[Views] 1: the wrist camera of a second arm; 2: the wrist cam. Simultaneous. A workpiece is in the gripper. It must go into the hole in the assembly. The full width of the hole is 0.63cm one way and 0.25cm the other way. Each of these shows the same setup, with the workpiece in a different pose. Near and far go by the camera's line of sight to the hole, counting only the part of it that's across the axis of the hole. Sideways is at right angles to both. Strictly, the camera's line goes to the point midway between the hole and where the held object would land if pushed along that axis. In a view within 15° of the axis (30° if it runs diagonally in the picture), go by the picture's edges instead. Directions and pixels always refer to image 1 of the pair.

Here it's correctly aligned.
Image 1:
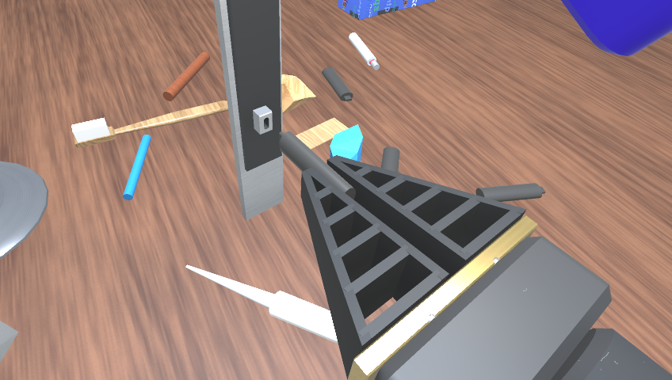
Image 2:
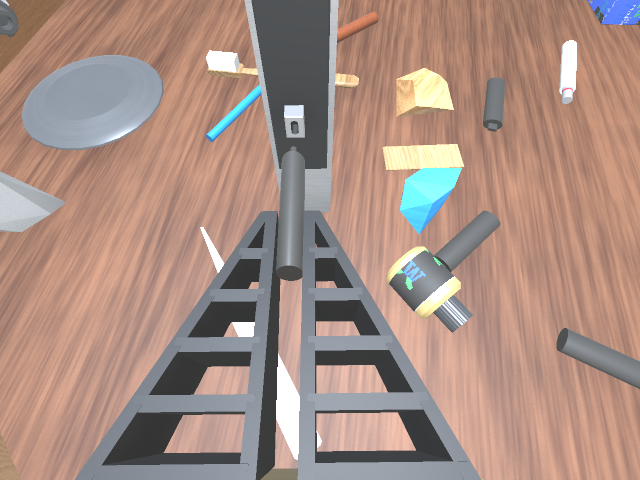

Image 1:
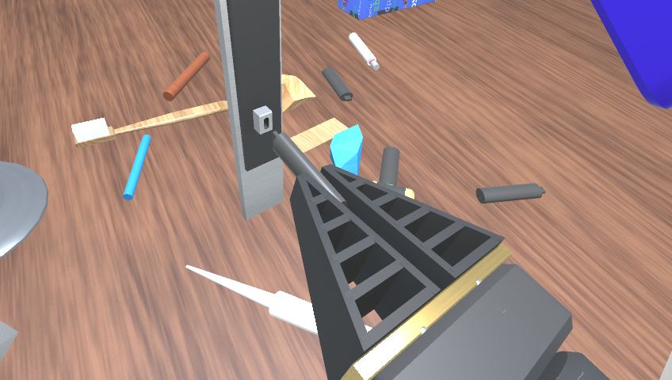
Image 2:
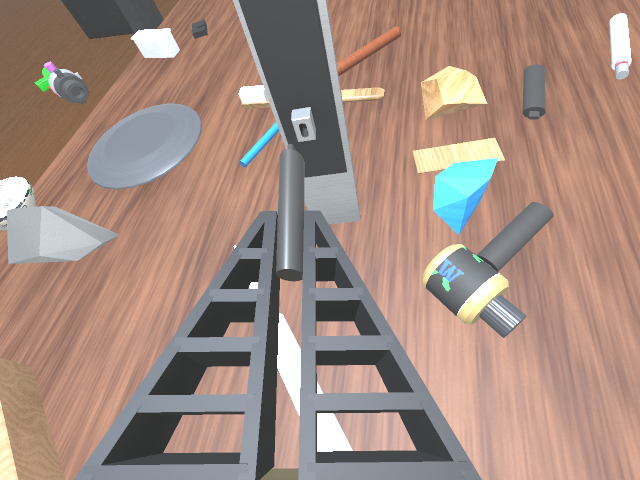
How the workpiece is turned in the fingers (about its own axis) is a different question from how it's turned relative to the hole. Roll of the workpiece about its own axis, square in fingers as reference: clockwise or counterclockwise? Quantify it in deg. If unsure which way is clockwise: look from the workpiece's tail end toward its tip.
Counterclockwise, 13°
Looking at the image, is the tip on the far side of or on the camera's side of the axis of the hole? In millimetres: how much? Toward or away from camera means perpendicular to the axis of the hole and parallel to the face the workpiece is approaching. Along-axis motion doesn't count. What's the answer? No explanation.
Camera's side, 3.6 mm
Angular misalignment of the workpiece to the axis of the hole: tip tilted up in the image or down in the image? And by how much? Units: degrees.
Up, 5°
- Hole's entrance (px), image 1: (266,123)
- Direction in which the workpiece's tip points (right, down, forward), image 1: [-0.61, -0.69, 0.38]
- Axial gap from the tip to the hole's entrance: 11.9 mm

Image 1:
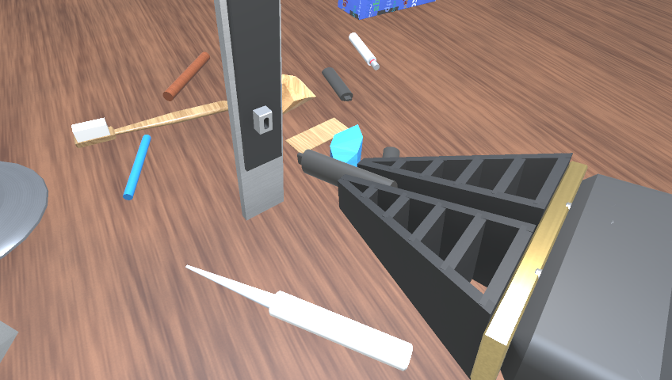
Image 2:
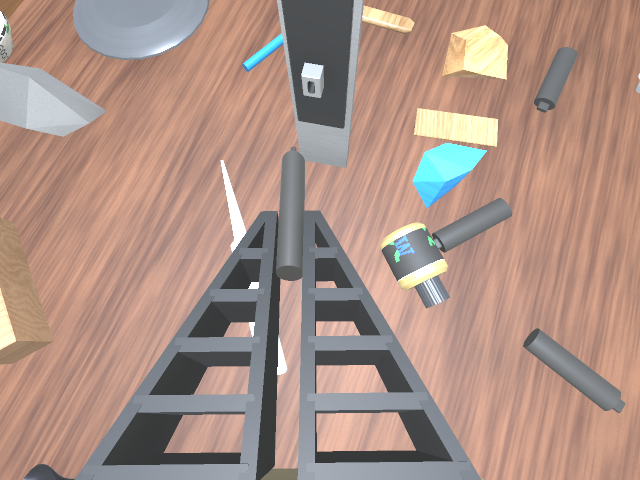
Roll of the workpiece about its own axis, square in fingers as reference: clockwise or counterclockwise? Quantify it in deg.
0°
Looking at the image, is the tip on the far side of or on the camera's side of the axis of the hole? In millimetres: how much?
Far side, 1.4 mm
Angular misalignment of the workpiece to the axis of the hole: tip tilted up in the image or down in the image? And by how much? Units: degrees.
Down, 17°
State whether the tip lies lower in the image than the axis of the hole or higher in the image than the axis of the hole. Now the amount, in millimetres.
Lower, 1.4 mm
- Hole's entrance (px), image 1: (266,123)
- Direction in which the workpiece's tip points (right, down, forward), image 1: [-0.79, -0.33, 0.51]
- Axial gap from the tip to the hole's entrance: 27.5 mm

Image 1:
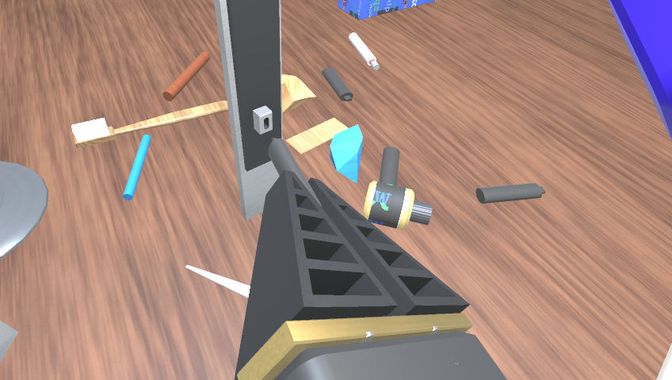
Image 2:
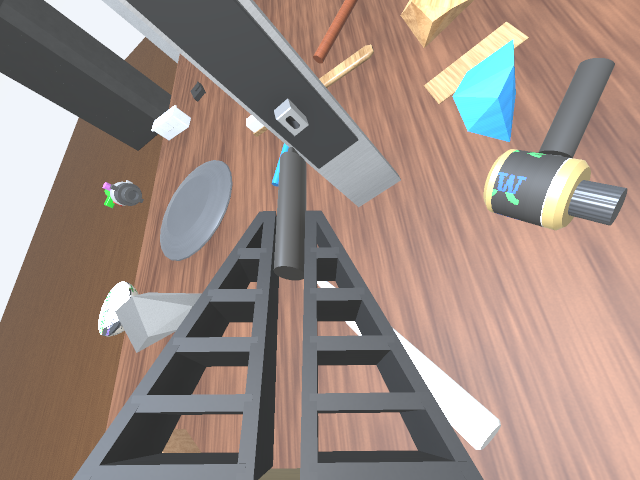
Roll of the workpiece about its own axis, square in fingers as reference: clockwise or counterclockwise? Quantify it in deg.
Counterclockwise, 27°
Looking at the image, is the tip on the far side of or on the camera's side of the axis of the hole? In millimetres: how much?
Camera's side, 0.5 mm
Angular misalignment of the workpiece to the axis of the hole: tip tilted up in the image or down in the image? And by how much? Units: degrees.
Up, 12°
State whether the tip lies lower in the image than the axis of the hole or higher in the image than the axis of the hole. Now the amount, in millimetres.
Lower, 4.4 mm
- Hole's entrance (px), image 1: (266,123)
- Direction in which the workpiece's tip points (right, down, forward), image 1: [-0.42, -0.67, 0.62]
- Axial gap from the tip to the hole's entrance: 11.9 mm

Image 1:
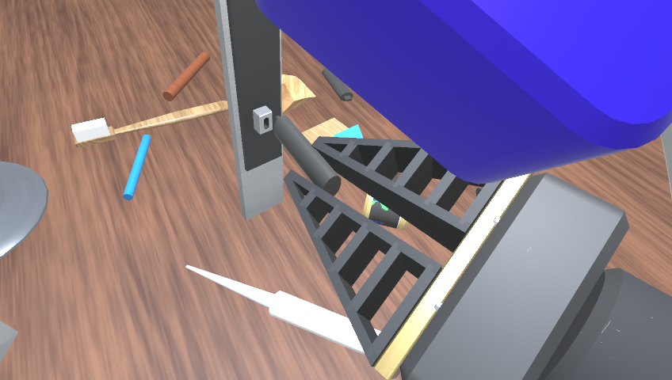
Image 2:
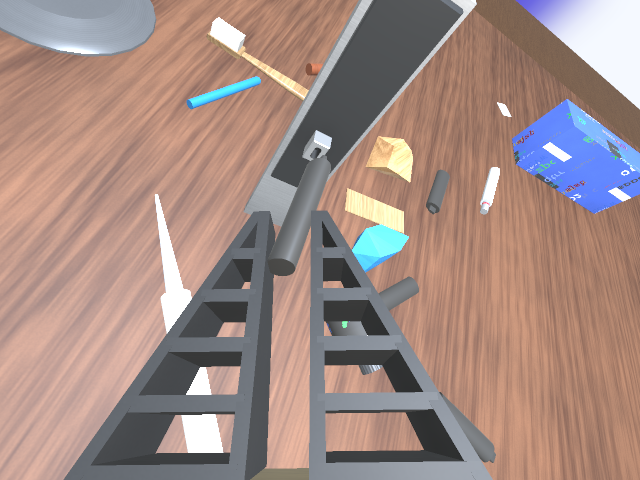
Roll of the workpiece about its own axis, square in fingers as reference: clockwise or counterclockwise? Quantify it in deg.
Clockwise, 33°
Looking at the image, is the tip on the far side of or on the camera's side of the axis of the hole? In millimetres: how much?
Camera's side, 4.5 mm
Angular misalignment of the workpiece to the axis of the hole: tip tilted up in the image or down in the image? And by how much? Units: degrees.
Up, 6°
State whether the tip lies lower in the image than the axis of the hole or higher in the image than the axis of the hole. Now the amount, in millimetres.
Higher, 4.3 mm
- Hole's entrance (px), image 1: (266,123)
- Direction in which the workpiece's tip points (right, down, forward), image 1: [-0.53, -0.64, 0.56]
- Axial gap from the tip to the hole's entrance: 8.1 mm

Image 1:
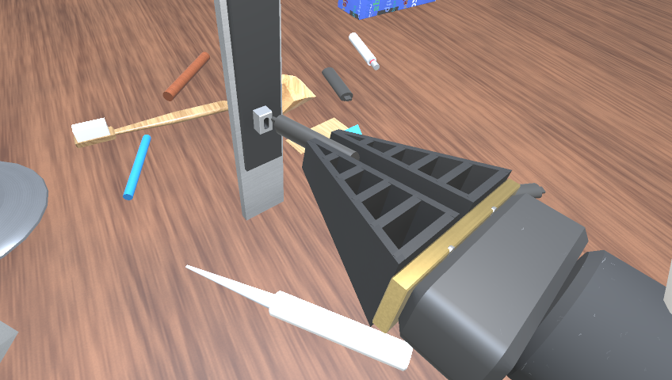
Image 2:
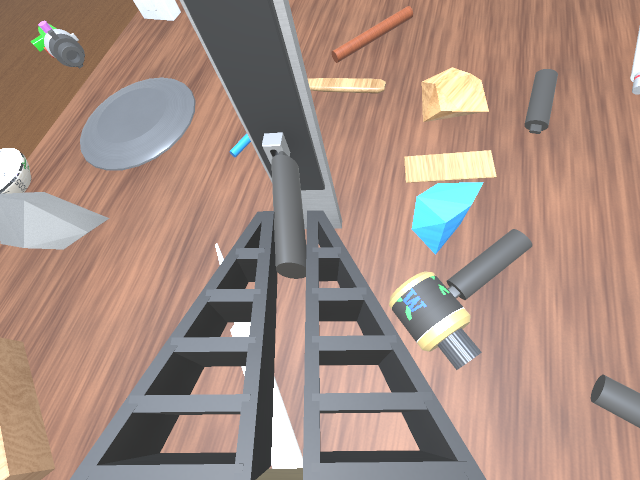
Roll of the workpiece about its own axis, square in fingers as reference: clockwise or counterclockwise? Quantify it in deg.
Counterclockwise, 32°
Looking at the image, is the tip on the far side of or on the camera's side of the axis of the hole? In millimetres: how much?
Far side, 1.9 mm
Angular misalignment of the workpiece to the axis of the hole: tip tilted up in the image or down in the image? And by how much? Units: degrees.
Down, 12°
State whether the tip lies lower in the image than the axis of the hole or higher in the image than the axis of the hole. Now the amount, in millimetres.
Higher, 3.3 mm
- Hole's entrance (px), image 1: (266,123)
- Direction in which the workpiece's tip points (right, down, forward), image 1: [-0.78, -0.45, 0.44]
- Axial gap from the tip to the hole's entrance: 0.7 mm
